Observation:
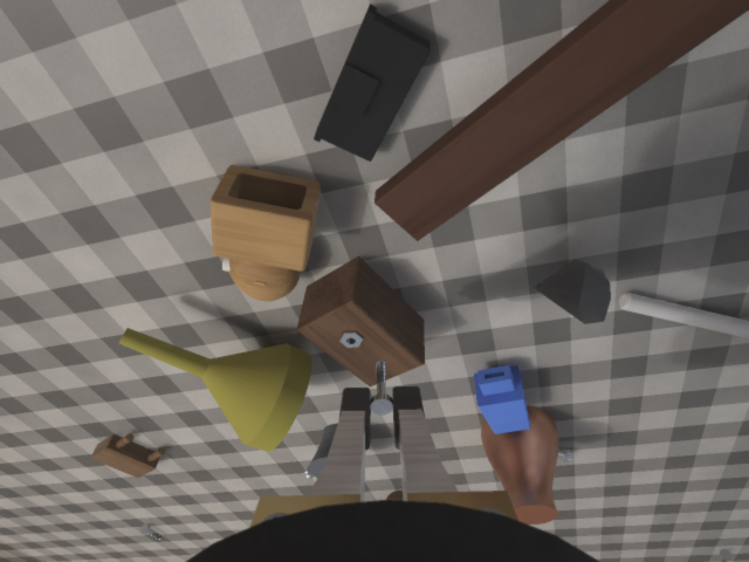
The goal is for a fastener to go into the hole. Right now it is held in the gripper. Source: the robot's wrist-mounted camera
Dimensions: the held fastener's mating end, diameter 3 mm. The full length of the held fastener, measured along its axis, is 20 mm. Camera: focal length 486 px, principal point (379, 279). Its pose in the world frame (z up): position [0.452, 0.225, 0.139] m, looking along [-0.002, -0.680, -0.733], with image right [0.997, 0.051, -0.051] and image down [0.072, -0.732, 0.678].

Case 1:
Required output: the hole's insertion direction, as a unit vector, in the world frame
[0.00, 0.00, -1.00]
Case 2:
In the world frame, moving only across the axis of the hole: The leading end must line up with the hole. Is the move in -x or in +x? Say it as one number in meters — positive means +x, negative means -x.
-0.0112
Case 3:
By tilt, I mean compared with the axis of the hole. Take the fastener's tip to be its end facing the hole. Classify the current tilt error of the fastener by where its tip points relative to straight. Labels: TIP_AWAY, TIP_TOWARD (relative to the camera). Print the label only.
TIP_AWAY
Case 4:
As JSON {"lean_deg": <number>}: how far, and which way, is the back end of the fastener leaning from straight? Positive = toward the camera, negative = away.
{"lean_deg": 11}
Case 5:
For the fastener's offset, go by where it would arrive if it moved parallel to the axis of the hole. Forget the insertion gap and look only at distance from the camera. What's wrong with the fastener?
Too close to the camera.
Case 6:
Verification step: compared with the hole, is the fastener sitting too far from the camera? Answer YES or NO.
NO
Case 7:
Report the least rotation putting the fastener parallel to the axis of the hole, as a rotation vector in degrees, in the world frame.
[11, -3, 0]
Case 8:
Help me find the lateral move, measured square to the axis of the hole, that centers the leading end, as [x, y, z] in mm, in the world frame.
[-11.2, -3.8, 0.0]
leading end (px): (380, 363)
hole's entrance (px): (351, 341)
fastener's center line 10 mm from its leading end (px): (381, 384)
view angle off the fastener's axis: 42 degrees
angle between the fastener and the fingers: 18 degrees
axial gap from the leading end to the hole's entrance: 0.0120 m
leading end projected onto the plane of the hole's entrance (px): (382, 336)
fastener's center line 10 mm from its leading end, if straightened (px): (379, 388)
